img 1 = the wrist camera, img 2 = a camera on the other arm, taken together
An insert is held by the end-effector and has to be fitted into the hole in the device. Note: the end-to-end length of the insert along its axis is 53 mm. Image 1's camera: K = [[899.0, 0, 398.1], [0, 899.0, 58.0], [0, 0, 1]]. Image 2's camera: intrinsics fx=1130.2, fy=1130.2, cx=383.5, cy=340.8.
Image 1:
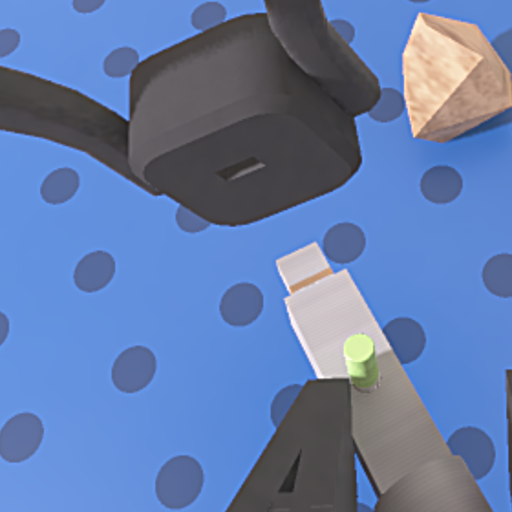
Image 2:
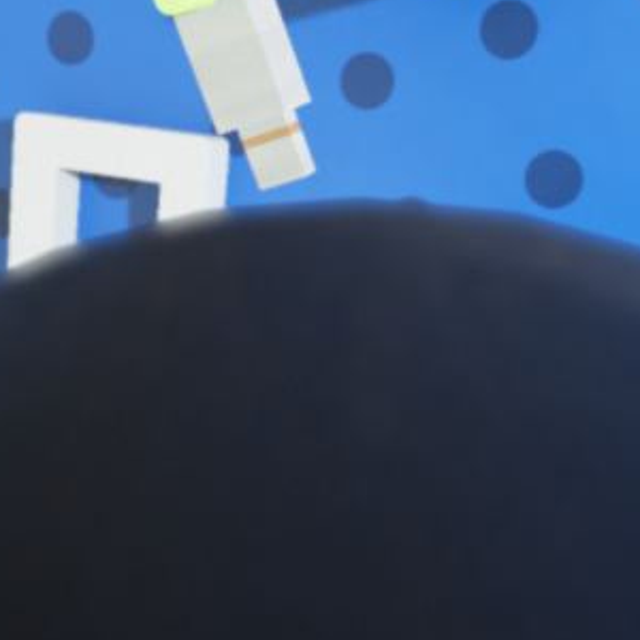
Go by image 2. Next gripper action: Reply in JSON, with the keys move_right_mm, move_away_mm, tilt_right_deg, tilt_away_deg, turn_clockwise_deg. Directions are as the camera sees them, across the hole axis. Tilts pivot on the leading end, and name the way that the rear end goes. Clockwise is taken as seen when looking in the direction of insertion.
{"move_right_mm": 8.2, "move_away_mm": 1.6, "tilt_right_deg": 20, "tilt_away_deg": 1, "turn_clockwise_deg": -23}
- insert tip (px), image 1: [297, 256]
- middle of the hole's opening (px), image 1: [239, 169]
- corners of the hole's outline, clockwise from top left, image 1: [214, 172], [253, 156], [264, 165], [227, 181]
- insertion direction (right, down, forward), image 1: [-0.18, -0.78, 0.60]
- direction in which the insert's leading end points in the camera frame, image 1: [-0.46, -0.59, 0.66]
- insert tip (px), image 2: [288, 180]
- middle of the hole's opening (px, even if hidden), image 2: [365, 340]
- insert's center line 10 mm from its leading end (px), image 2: [253, 85]
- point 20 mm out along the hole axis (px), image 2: [367, 152]
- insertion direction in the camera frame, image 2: [-0.01, 0.97, 0.23]
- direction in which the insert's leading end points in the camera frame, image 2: [0.33, 0.91, 0.25]
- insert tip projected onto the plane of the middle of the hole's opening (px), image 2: [289, 343]
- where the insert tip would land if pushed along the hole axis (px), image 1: [283, 142]
